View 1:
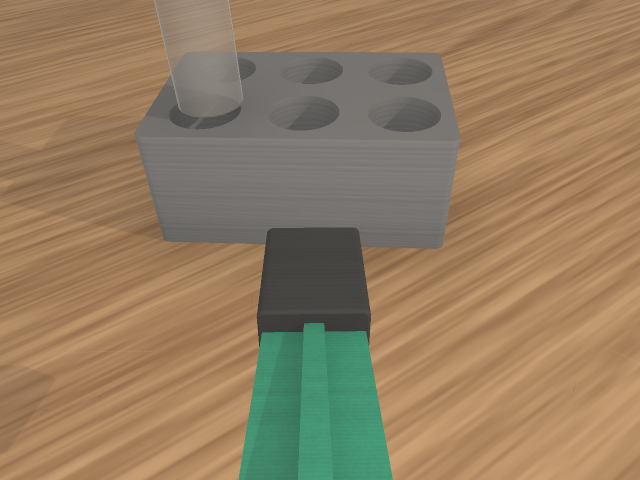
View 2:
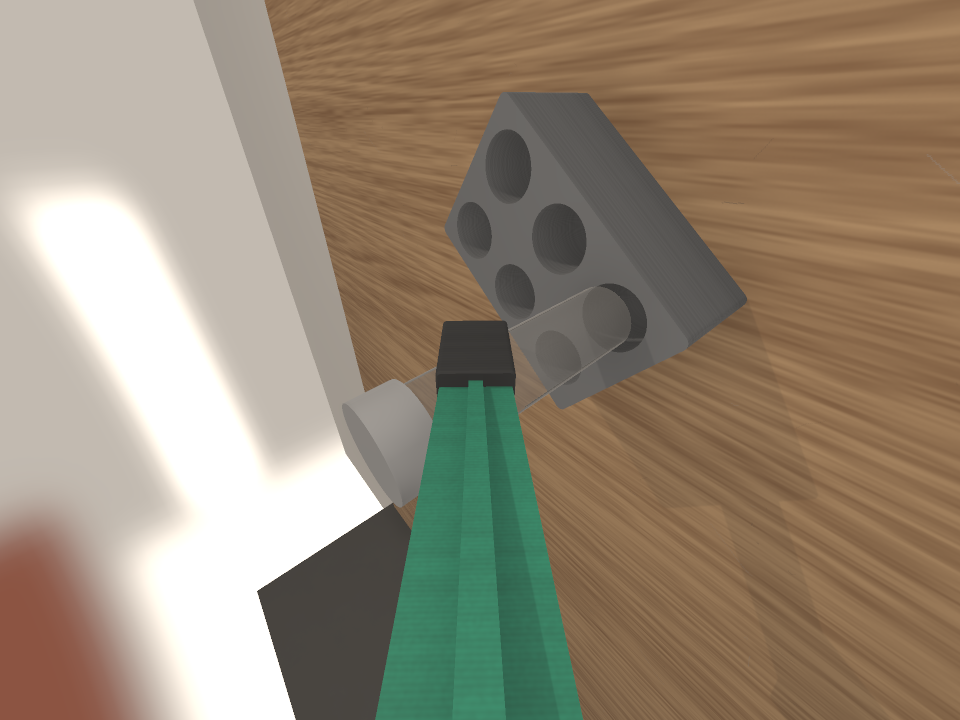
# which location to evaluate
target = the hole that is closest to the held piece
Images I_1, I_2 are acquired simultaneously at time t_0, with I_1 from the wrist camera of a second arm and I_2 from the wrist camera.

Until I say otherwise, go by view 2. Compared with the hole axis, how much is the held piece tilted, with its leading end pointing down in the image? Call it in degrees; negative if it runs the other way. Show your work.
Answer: Leading end at (602, 316)
50 mm back along its center line: (518, 367)
If it were straight, that would be at (519, 361)
The difference has a component of 5.0 px down in the image
At about 2.82 px/mm, that's 5.0 / 2.82 = 1.8 mm
Its back end leans asin(1.8 / 50) = 2° that way, so its leading end points up in the image
=> -2

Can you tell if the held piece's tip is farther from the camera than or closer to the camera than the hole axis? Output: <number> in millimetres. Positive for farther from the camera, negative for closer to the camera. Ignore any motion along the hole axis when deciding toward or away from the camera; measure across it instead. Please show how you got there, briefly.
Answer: View 2: leading end at (602, 316), hole at (612, 318)
View 1: leading end at (211, 104), hole at (205, 111)
Let g be the gap along the axis, d the offset away from view 2's camera, and s the offset downward in view 2
s ≈ -2.7 mm
In view 2 it looks 2.9 mm out along the axis: 0.62 g + 0.79 d + 0.01 s = 2.9
In view 1 it looks 2.5 mm out along the axis: 0.89 g + 0.41 d + 0.18 s = 2.5
Solving: g = 2.6 mm, d = 1.7 mm
=> +1.7

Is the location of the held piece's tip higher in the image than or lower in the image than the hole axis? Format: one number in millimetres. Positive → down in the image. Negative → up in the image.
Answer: -2.7

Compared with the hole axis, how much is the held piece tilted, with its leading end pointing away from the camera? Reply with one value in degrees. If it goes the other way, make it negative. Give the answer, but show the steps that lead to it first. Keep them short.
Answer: If it were straight, the held piece would be seen about 39° from end-on
It's seen about 41° from end-on
Its back end leans 41 - 39 = 2° farther from the camera, so its leading end points closer to the camera
=> -2
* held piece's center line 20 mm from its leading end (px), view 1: (202, 57)
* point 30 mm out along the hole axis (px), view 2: (566, 343)
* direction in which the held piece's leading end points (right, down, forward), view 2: [0.76, -0.42, 0.49]
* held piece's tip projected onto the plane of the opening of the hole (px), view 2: (606, 315)
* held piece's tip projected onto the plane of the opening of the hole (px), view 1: (212, 109)

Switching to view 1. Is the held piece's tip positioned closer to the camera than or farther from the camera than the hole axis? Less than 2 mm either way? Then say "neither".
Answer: neither
